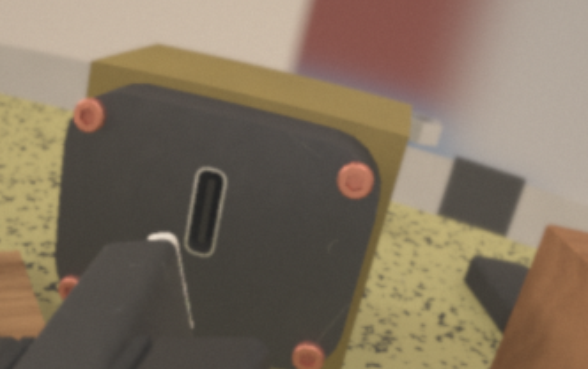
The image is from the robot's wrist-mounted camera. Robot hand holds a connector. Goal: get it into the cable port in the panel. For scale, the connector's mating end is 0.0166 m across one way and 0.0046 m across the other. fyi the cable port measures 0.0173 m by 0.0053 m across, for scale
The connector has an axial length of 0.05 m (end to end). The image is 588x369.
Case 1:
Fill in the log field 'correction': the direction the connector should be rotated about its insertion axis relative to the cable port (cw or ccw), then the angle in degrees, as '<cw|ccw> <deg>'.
cw 18

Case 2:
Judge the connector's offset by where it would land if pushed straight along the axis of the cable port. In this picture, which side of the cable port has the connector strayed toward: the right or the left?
It has strayed toward the right.

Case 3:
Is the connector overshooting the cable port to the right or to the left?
right

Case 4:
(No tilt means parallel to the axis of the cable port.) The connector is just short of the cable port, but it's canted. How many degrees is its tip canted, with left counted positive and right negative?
+6°

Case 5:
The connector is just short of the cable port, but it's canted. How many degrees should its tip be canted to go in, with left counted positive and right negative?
-6°
